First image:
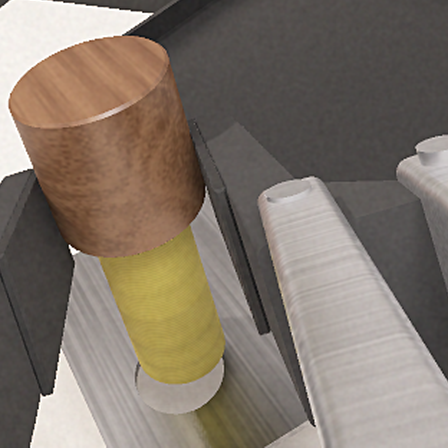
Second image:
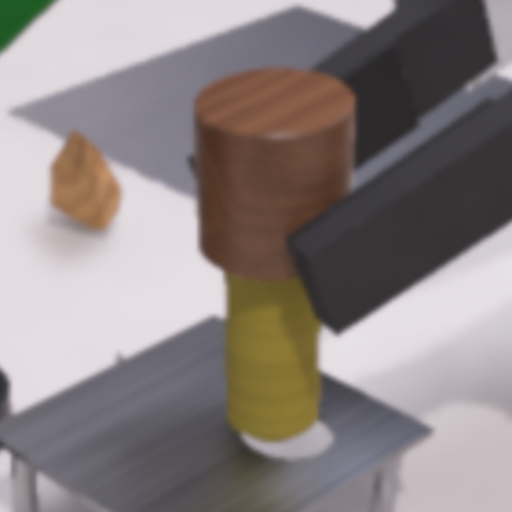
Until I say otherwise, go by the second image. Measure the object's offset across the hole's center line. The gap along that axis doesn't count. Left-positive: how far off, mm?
3.1 mm

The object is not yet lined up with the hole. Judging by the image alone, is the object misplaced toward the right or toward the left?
Toward the left

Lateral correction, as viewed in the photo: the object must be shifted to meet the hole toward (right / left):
Right

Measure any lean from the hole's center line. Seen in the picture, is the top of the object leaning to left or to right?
left
